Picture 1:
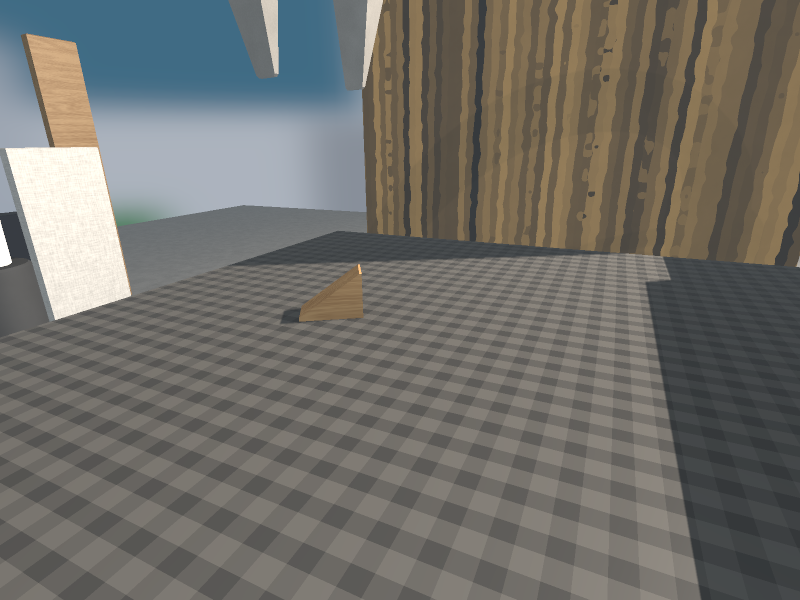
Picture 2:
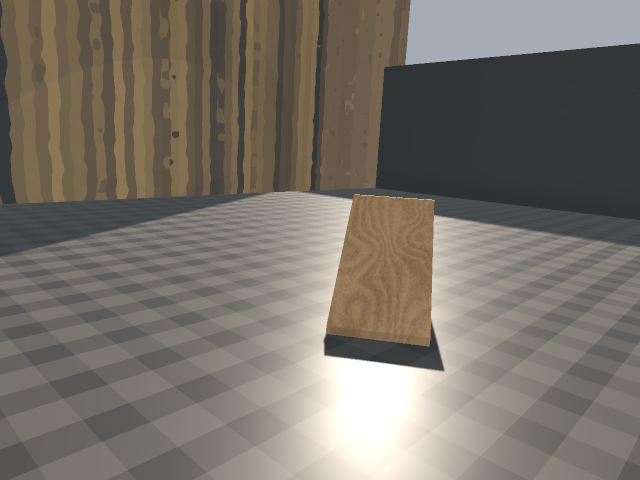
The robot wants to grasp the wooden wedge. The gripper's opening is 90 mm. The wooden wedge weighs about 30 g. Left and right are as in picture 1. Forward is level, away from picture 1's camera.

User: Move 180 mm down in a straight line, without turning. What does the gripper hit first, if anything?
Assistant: The wooden wedge
